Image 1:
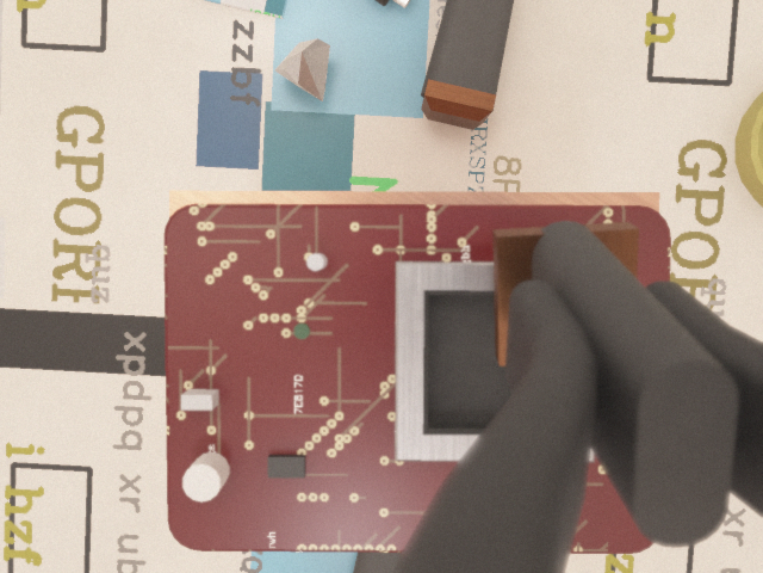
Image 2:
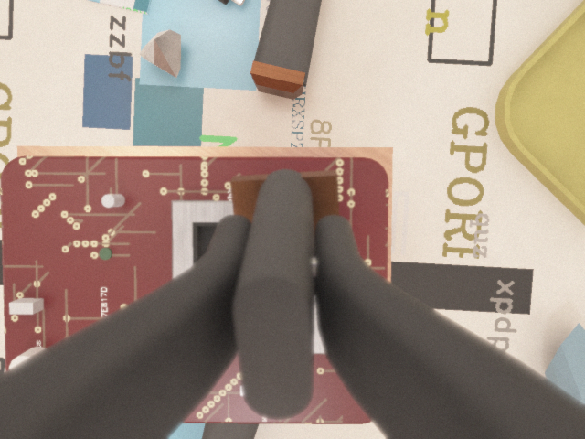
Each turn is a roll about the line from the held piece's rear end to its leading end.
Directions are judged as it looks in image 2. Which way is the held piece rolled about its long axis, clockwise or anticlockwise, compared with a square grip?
anticlockwise
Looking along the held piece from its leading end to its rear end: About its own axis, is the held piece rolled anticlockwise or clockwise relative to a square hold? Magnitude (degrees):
4° clockwise
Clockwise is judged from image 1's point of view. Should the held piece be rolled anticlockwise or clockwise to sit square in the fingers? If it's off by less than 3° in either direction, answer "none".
clockwise
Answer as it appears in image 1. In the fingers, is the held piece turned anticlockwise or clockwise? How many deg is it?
4° anticlockwise
